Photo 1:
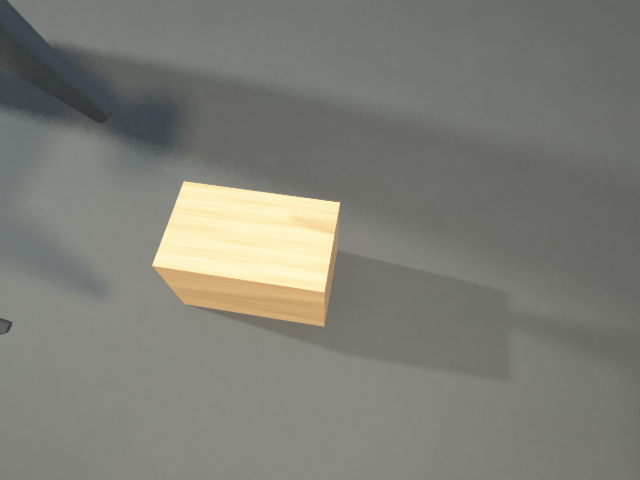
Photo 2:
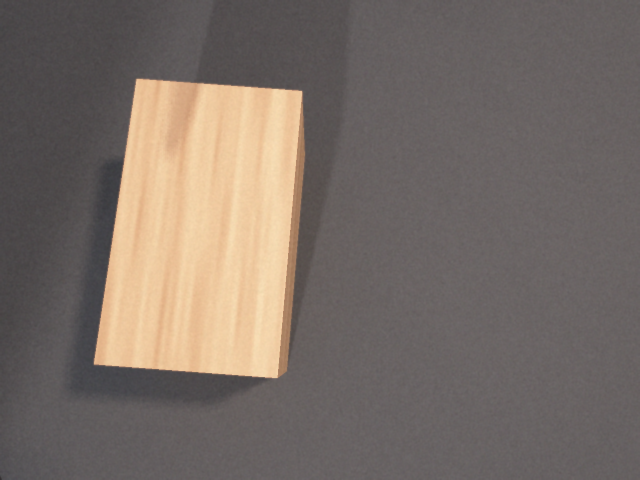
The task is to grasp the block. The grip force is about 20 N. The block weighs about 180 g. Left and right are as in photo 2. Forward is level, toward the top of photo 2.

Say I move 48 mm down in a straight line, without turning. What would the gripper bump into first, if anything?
Nothing
